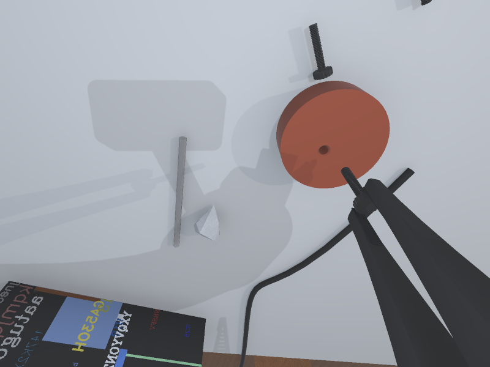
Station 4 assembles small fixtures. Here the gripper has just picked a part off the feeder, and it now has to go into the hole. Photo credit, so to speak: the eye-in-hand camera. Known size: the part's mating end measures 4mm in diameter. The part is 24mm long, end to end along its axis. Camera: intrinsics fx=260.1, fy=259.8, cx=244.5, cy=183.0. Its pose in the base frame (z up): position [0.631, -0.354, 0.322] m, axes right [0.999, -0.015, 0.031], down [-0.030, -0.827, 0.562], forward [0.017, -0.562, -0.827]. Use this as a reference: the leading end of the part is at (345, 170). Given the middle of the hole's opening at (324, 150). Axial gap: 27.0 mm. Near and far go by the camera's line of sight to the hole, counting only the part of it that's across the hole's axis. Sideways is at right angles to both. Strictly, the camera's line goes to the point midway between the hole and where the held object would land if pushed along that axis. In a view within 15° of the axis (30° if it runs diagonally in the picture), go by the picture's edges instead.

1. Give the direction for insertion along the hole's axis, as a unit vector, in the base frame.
[0.00, 0.00, -1.00]
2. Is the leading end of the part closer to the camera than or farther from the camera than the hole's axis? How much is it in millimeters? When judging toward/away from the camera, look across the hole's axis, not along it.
closer, 2 mm
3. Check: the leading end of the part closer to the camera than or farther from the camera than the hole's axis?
closer
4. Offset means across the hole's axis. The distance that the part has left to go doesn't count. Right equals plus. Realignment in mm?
-3 mm
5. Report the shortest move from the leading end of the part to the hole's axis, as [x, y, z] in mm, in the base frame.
[-1.2, -4.0, 0.0]
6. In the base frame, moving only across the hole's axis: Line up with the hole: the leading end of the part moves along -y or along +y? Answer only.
-y
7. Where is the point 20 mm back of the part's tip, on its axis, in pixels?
(364, 199)
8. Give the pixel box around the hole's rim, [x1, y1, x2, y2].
[318, 146, 329, 155]
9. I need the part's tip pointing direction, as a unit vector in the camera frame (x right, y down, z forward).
[-0.07, -0.60, 0.79]
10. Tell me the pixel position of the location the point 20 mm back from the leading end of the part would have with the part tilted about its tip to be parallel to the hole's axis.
(363, 197)
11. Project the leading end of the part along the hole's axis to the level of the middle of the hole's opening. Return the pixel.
(327, 144)
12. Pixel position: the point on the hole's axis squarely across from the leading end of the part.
(340, 177)
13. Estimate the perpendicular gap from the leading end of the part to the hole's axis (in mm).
4 mm
